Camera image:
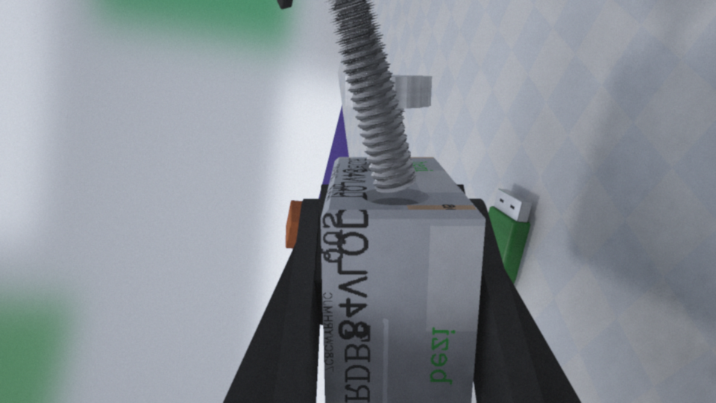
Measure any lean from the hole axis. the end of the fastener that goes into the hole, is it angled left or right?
right

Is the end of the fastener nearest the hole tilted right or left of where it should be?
right

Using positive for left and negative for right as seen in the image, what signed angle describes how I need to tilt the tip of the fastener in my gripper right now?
14°

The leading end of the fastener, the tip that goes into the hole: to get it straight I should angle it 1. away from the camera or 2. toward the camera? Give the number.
2
